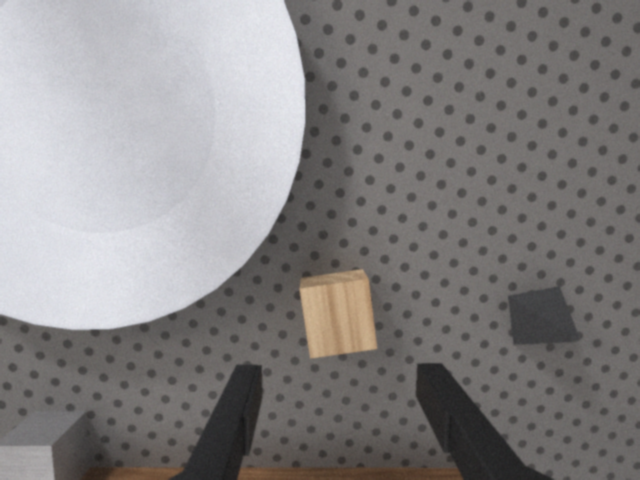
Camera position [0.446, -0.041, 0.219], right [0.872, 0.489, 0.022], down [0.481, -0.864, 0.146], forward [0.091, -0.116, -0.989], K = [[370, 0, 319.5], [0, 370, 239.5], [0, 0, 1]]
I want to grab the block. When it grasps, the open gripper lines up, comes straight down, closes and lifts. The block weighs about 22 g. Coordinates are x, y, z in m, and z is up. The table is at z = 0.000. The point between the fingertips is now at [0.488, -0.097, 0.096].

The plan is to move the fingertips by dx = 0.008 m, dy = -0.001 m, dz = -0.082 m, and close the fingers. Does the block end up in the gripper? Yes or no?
Yes
